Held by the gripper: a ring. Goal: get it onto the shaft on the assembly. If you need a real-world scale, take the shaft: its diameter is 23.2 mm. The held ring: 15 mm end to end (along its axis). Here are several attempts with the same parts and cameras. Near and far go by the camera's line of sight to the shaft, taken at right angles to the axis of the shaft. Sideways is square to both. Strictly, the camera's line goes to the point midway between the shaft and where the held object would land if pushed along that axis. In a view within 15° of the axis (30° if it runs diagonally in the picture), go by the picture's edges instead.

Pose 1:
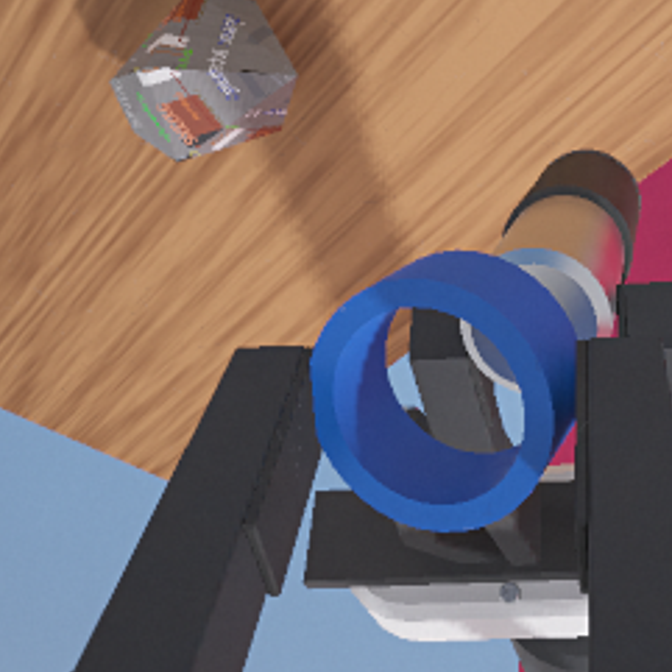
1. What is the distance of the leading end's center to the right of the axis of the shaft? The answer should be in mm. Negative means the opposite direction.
-5.5

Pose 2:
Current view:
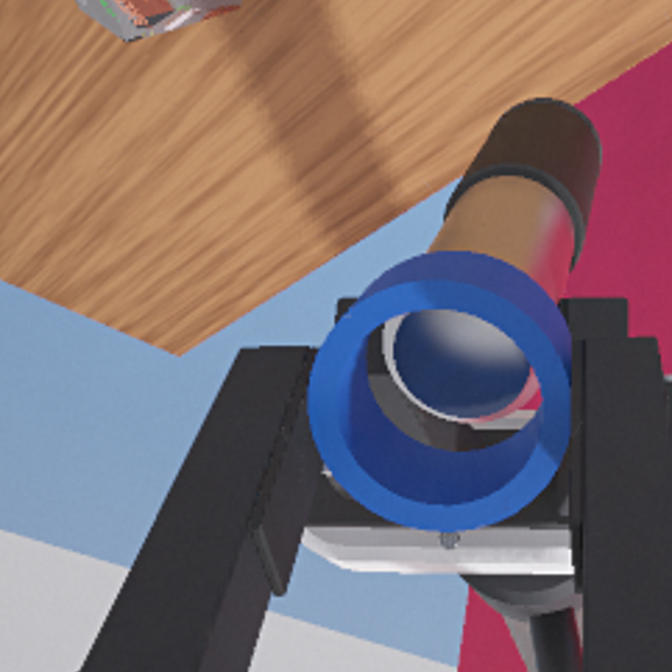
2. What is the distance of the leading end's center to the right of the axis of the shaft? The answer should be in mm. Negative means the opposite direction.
-0.1
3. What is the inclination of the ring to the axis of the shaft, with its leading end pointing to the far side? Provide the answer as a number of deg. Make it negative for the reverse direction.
9

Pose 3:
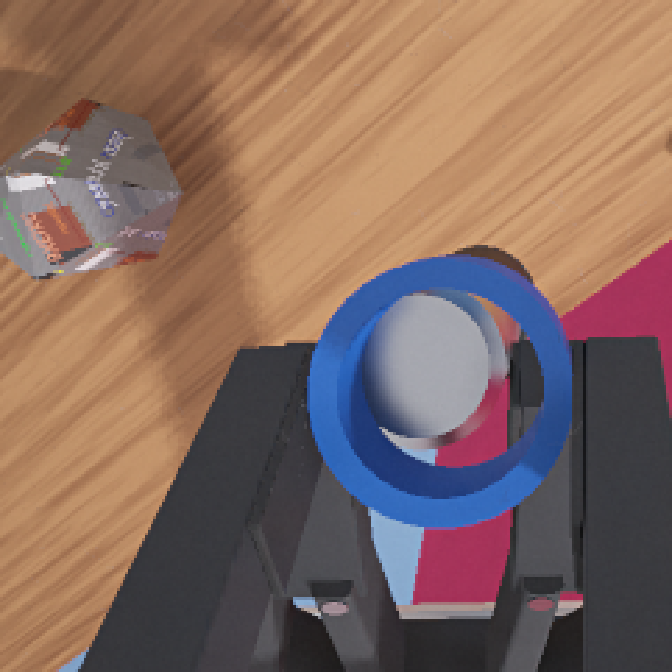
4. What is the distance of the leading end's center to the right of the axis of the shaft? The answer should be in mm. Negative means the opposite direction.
4.8
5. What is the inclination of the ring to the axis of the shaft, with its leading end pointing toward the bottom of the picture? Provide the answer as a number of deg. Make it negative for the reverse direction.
0

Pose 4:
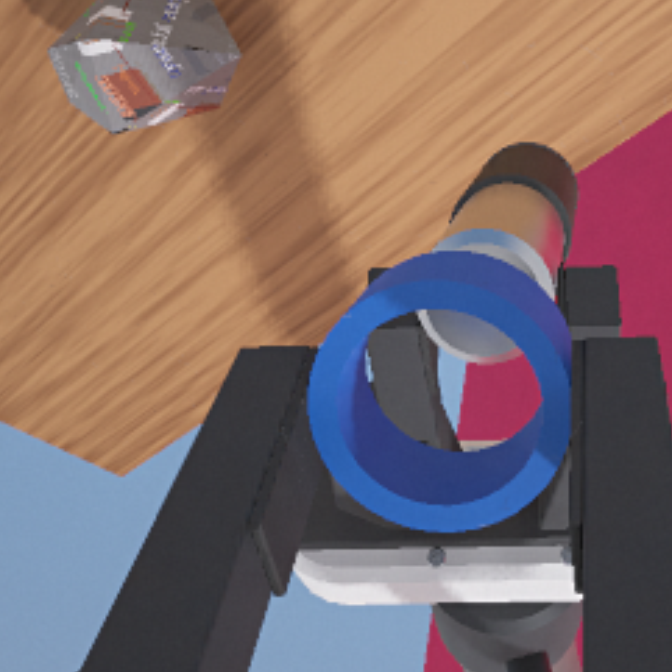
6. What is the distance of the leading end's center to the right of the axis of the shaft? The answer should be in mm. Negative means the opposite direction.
0.1
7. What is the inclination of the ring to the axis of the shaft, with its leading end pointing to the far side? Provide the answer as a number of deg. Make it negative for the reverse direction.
0

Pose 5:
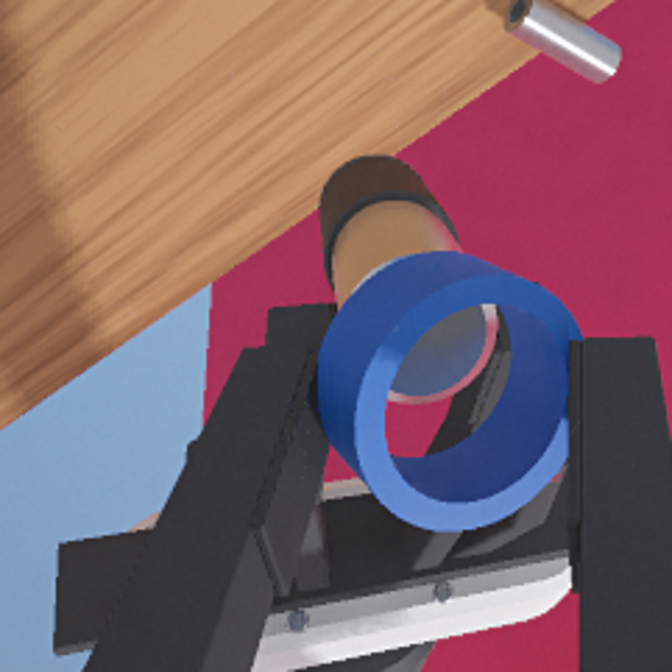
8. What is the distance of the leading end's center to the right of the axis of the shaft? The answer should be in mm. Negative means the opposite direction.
-0.5

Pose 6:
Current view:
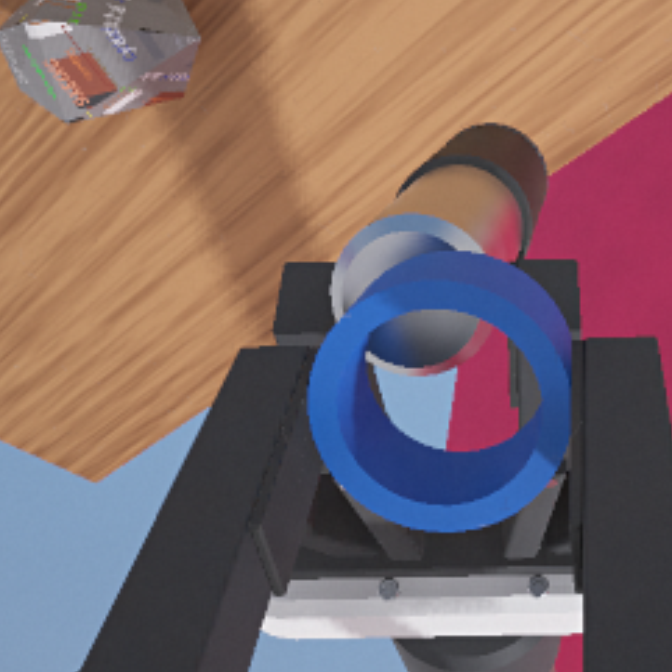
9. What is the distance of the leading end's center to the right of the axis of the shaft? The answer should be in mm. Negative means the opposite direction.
9.5
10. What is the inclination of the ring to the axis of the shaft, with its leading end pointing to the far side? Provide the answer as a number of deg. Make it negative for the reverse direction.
0

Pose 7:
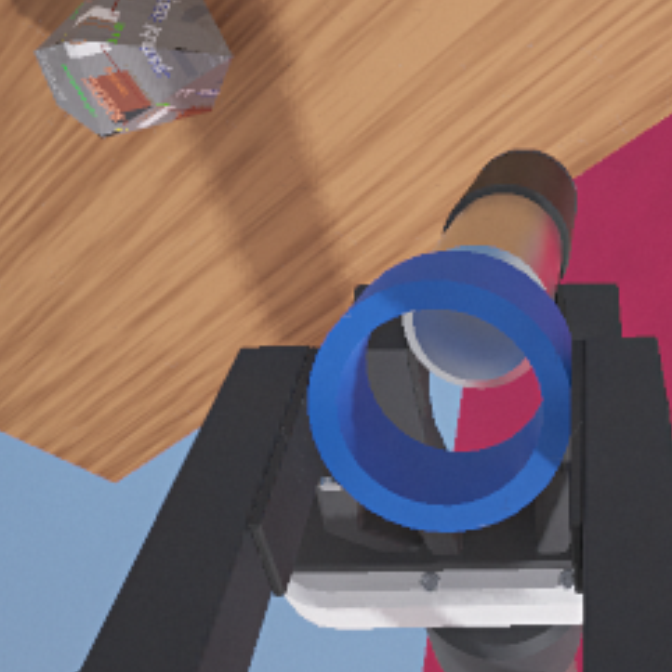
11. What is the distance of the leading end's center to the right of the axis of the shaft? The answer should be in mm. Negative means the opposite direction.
0.0
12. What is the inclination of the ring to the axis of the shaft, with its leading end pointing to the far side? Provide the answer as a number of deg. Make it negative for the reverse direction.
0

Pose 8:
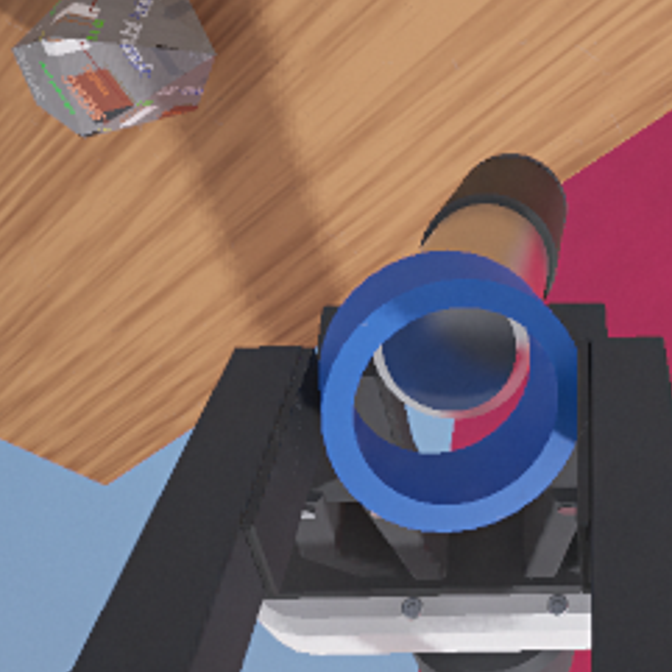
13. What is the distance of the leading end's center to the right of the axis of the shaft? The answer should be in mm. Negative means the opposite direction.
0.0
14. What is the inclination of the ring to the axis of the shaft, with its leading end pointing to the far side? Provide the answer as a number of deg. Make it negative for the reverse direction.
8
